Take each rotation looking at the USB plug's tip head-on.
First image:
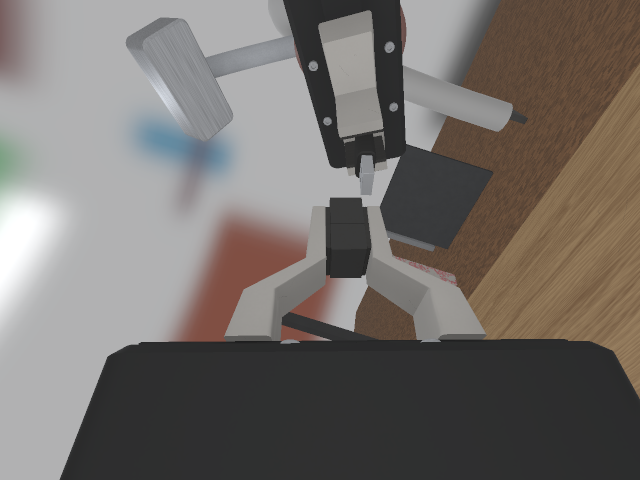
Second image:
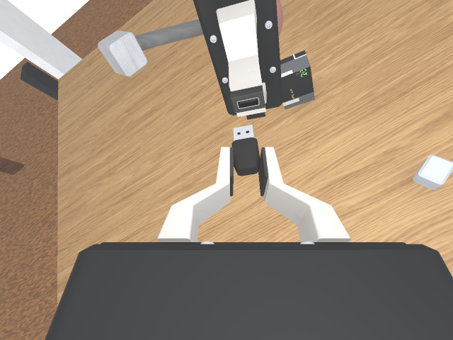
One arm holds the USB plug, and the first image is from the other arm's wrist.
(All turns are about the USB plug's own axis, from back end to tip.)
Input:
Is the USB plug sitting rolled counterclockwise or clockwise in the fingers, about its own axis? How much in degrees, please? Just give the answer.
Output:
clockwise, 13 degrees
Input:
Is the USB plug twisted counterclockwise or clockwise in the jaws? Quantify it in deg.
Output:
clockwise, 13 degrees
